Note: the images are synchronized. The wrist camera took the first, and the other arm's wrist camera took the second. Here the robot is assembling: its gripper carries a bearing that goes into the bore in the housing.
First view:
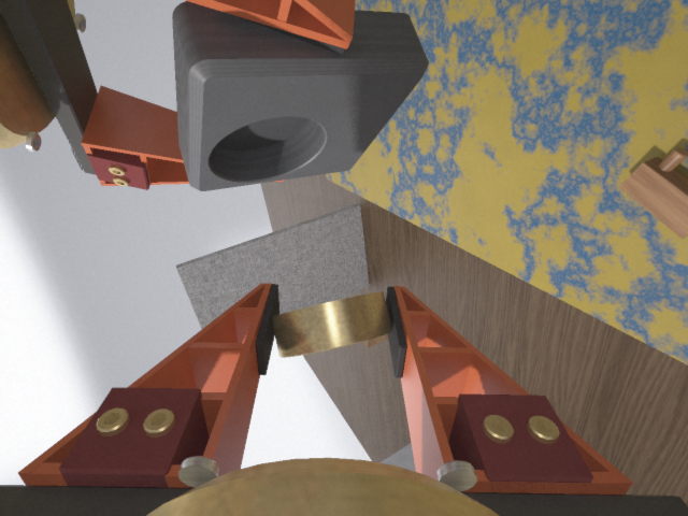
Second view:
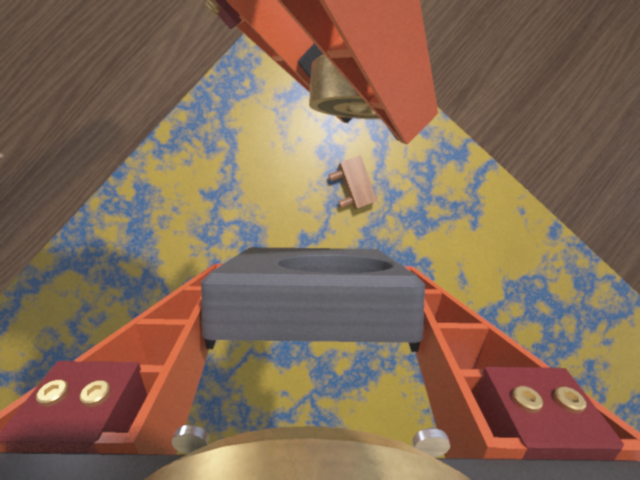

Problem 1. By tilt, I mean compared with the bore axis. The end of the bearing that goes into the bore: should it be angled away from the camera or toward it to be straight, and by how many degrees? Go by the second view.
Toward the camera, 4.0°
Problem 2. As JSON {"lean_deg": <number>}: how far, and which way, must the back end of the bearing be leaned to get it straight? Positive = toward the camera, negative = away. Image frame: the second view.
{"lean_deg": -4.0}
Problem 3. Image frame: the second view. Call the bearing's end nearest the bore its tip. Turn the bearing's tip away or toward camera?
toward
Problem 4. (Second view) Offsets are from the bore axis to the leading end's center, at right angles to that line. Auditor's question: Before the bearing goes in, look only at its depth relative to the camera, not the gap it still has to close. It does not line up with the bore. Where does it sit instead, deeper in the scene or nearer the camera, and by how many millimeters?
Deeper in the scene, 7 mm
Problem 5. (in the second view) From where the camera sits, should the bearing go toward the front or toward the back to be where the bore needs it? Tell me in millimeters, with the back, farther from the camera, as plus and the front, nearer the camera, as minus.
-7 mm
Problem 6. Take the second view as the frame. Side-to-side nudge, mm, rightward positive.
-8 mm
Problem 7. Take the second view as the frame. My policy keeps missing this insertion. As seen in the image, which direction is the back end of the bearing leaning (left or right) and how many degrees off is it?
Right, 3.8 degrees
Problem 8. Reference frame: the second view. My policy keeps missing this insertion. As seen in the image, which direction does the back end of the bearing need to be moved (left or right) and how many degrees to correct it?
Left, 3.8 degrees
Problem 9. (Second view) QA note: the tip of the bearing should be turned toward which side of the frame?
Right
